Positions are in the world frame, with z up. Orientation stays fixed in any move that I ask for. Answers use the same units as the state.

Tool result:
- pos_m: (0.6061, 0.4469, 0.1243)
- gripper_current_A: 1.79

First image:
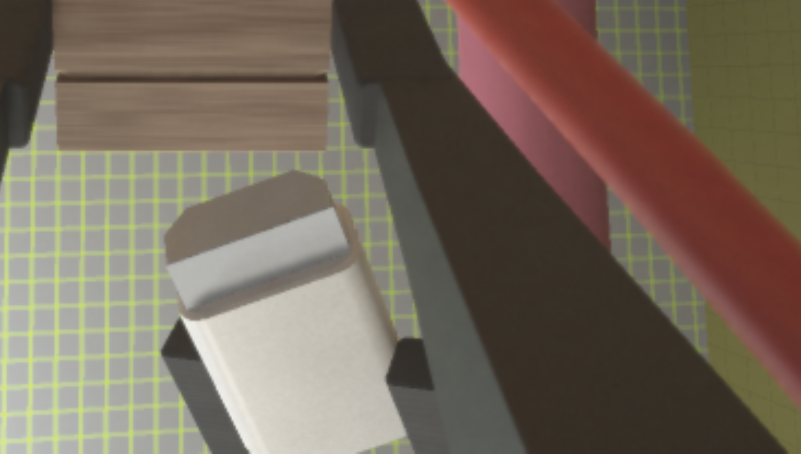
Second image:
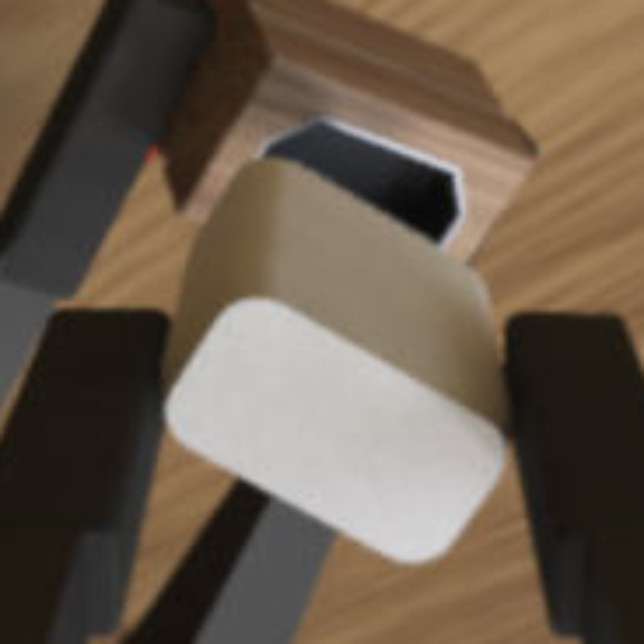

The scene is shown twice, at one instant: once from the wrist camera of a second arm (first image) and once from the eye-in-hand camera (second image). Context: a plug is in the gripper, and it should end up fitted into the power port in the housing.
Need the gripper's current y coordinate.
0.4469 m
